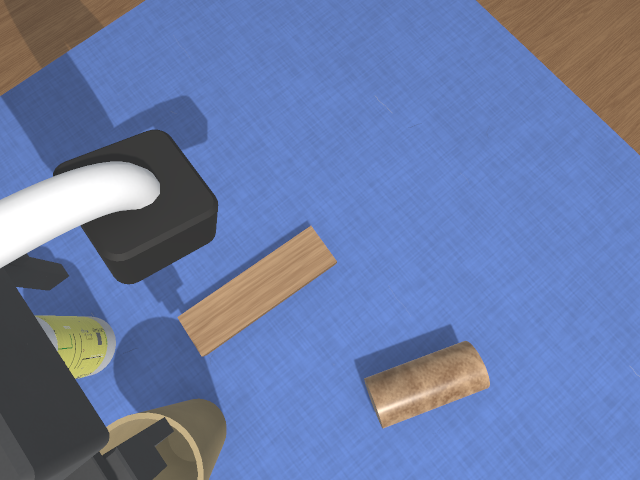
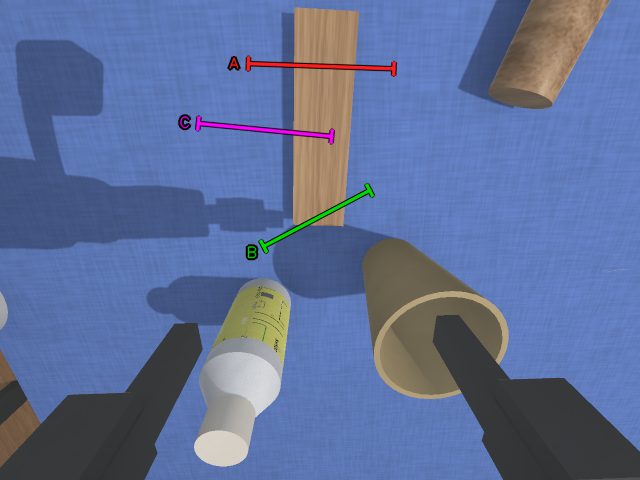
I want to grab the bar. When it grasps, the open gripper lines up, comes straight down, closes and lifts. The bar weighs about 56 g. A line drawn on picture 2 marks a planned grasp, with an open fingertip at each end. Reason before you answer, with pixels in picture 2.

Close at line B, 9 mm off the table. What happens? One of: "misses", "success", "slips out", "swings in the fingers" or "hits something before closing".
Open fingertips: (263, 246) and (369, 190)
Way in: clear.
The fingers overlap it by 6 mm from their tips.
They meet a corner or a slope.
That's too steep for friction to hold.
Answer: slips out
